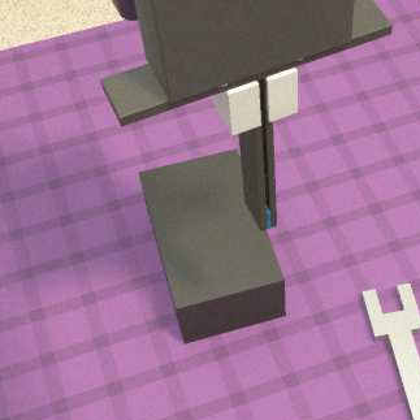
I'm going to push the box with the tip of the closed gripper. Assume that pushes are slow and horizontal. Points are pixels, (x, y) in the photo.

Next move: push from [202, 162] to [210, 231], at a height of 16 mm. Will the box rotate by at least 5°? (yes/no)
no
